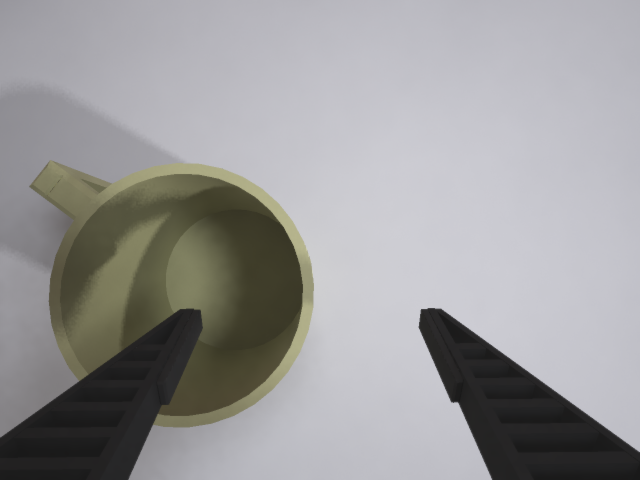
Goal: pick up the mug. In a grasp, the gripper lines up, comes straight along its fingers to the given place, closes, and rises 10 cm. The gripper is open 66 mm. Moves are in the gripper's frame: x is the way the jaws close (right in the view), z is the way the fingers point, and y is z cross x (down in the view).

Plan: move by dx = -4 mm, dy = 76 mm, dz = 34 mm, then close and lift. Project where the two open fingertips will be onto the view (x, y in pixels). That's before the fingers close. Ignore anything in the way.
(230, 418) and (374, 417)

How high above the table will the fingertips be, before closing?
35 mm

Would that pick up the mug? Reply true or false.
false

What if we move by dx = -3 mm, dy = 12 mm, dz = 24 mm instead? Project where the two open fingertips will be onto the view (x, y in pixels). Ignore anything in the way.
(213, 310) and (391, 310)

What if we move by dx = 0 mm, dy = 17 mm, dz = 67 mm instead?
(242, 269) and (379, 269)

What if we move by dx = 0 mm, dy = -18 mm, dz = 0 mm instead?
(195, 265) and (425, 265)

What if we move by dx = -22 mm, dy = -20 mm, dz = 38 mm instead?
(163, 215) and (339, 216)

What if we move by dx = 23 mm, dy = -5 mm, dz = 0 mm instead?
(278, 302) and (497, 302)

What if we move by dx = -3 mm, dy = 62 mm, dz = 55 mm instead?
(238, 362) and (371, 361)

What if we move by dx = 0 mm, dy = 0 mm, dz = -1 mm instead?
(200, 321) and (420, 320)
